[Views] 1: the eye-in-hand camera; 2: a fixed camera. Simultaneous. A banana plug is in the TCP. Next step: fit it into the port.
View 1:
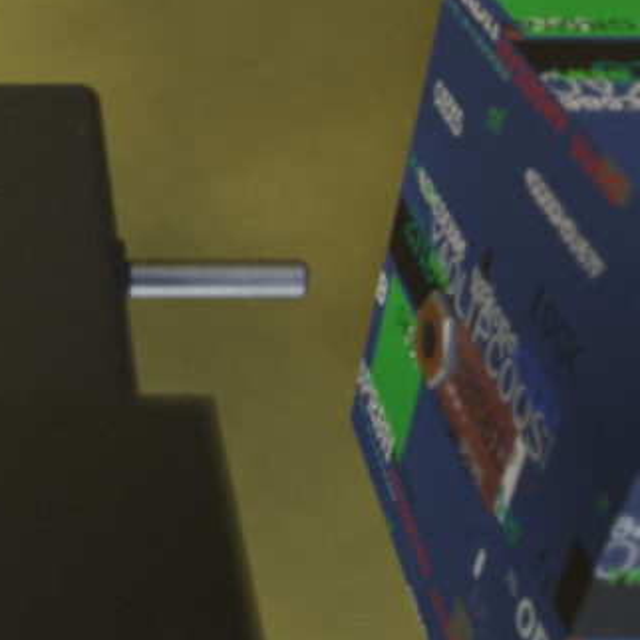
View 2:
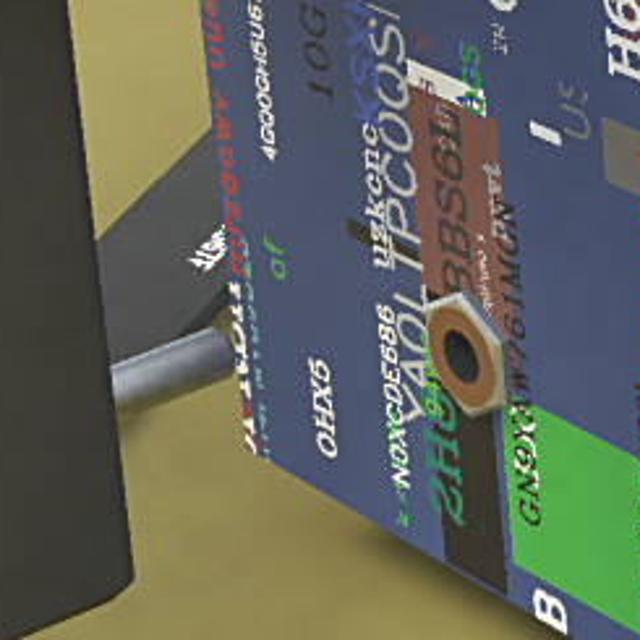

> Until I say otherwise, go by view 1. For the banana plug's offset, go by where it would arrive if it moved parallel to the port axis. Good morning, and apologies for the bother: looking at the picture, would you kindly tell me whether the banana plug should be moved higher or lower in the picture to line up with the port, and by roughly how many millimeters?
Lower, by 6 mm
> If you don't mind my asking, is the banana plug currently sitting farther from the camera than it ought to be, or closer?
closer
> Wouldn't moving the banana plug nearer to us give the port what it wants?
No
